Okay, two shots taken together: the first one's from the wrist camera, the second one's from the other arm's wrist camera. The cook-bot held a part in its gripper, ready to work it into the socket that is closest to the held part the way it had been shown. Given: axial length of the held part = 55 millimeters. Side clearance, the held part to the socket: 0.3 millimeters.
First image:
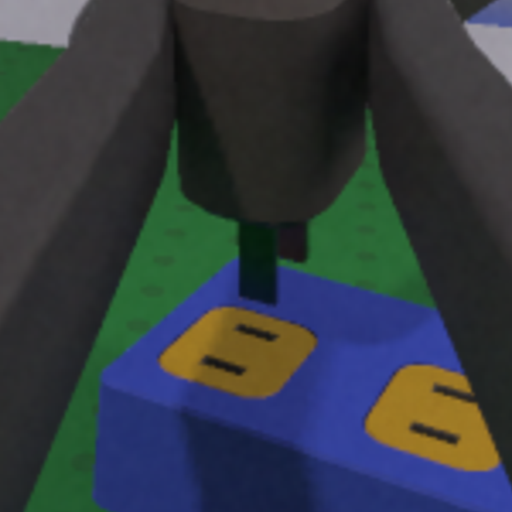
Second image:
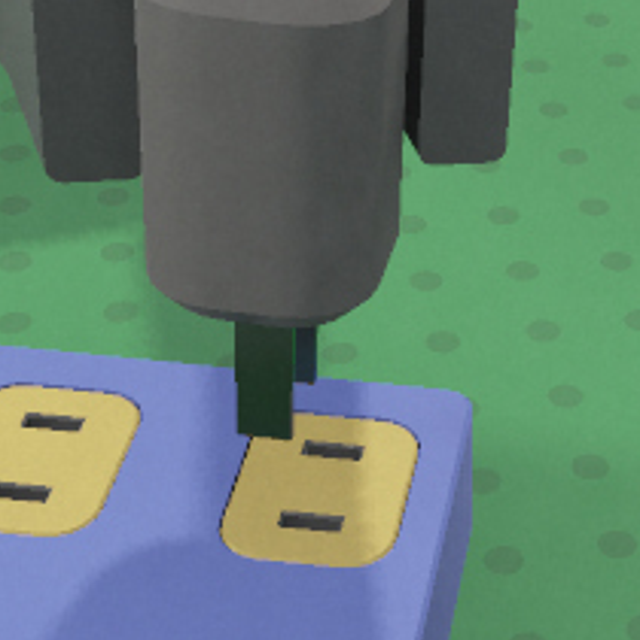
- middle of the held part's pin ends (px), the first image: [274, 279]
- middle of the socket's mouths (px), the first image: [240, 348]
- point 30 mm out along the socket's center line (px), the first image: [256, 180]
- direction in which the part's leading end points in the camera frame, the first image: [0.00, 0.92, 0.39]
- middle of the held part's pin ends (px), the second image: [277, 407]
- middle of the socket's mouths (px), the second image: [322, 485]
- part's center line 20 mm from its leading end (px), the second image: [278, 255]
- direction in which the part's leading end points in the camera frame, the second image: [-0.11, 0.85, 0.52]
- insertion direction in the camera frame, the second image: [-0.06, 0.75, 0.66]
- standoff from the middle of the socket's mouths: 13.3 mm
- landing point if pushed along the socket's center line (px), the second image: [285, 489]
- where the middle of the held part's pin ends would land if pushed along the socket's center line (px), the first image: [266, 352]
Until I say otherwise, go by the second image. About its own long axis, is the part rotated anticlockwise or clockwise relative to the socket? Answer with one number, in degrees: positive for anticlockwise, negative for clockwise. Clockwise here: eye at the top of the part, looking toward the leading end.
1
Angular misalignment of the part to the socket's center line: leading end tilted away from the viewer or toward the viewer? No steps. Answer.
toward
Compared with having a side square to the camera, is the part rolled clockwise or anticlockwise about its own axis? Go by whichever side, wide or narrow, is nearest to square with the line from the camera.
clockwise
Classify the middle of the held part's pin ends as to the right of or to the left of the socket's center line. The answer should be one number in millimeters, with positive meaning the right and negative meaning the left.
-4.5
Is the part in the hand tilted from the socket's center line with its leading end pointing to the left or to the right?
left
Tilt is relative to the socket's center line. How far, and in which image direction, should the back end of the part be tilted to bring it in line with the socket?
4° to the left
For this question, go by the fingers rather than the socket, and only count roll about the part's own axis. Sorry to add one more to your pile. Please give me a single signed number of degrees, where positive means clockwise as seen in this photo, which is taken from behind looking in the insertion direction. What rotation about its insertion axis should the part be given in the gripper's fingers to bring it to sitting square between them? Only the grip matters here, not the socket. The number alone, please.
-23
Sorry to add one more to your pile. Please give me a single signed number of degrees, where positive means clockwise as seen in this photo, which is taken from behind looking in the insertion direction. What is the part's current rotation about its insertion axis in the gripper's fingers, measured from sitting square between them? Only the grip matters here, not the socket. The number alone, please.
23
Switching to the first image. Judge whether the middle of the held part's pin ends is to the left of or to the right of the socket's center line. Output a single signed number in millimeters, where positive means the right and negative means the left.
4.5
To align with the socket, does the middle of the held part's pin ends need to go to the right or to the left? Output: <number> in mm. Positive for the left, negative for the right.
4.5
